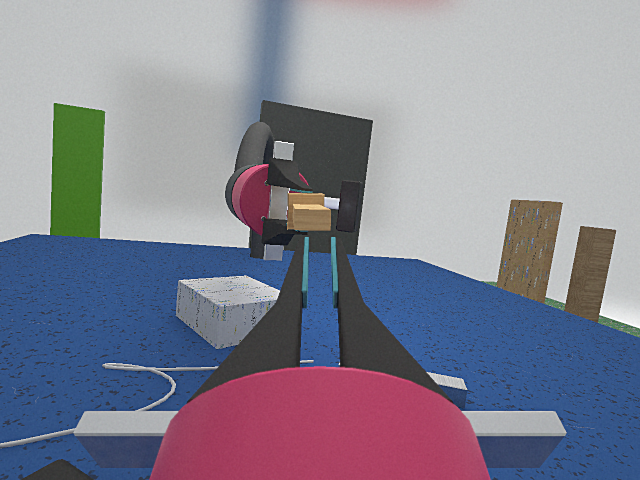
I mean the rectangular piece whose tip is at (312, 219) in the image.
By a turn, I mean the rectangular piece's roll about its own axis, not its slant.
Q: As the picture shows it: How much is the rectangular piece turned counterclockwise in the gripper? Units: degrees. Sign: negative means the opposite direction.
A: 5
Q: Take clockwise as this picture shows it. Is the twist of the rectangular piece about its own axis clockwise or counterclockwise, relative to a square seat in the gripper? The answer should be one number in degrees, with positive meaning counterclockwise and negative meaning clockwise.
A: 5
